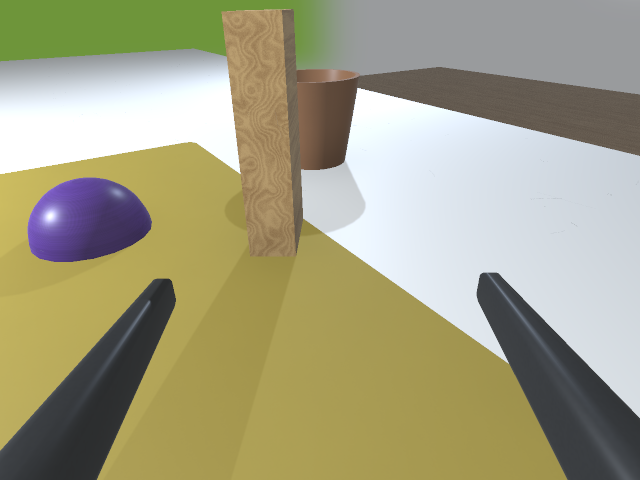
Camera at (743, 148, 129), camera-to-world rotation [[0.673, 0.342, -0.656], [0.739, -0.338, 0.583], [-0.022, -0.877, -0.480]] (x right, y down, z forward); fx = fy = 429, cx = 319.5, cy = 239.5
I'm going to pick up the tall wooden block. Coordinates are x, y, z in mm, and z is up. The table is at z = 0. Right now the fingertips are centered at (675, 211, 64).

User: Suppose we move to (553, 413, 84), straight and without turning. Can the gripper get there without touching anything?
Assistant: Yes
